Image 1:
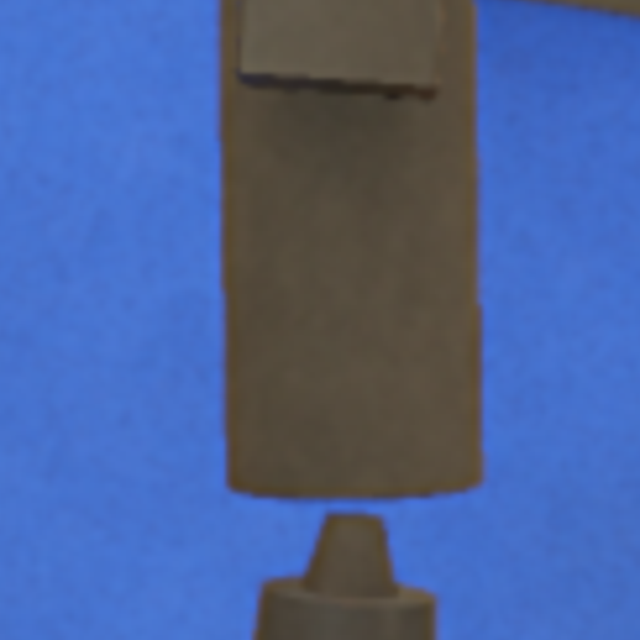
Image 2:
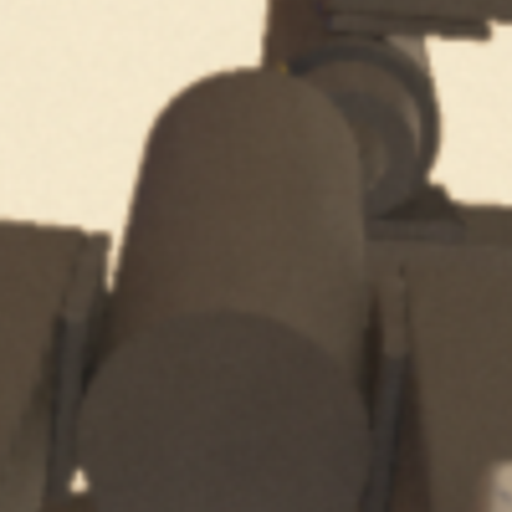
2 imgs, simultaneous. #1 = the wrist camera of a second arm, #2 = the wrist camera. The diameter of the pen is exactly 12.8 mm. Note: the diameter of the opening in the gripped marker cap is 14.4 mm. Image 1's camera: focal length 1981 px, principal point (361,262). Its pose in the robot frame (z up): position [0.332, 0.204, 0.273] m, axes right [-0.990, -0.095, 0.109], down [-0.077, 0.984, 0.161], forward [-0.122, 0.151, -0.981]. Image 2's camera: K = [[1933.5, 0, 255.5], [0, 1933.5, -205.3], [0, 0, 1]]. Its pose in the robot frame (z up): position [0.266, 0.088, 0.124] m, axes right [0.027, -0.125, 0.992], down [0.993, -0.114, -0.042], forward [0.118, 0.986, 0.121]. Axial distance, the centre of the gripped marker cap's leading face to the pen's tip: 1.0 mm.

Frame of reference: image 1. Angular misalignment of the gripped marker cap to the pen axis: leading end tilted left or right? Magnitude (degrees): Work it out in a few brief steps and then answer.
Leading end at (354,486)
20 mm back along its center line: (349,196)
If it were straight, that would be at (377,197)
The difference has a component of 27.4 px left
At about 14.48 px/mm, that's 27.4 / 14.48 = 1.9 mm
Its tail end leans asin(1.9 / 20) = 5° that way, so its leading end points right
Final answer: right, 5 degrees
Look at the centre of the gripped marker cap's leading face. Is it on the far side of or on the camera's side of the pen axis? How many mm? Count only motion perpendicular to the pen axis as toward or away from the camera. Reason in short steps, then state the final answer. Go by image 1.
Image 1: leading end at (354,486), pen at (354,515)
Image 2: leading end at (250,169), pen at (350,174)
Let g be the gap along the axis, d the offset away from image 1's camera, and s the offset to the right in image 1
s ≈ -0.2 mm
In image 1 it looks 2.0 mm out along the axis: 0.99 g + 0.12 d = 2.0
In image 2 it looks -8.1 mm across the axis (right is positive): -0.99 d + 0.16 s = -8.1
Solving: g = 1.0 mm, d = 8.1 mm
Final answer: far side, 8.1 mm
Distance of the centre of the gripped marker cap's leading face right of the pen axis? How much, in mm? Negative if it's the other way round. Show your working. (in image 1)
Leading end at (354,486), pen at (354,515)
Gap along the axis ≈ 1.0 mm
Pushed straight on, it lands at (353,500)
Its miss has a component of 2.4 px left
Scale that way ≈ 14.93 px/mm
Offset = 2.4 / 14.93 = 0.2 mm
Final answer: -0.2
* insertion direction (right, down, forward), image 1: [-0.08, 1.00, 0.00]
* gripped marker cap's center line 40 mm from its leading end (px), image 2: (224,431)
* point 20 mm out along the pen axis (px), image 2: (355,262)
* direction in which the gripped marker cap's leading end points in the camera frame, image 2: [0.04, -0.21, 0.98]
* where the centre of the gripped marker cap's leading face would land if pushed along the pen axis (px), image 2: (250,166)
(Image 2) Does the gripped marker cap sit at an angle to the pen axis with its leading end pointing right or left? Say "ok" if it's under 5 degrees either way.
ok
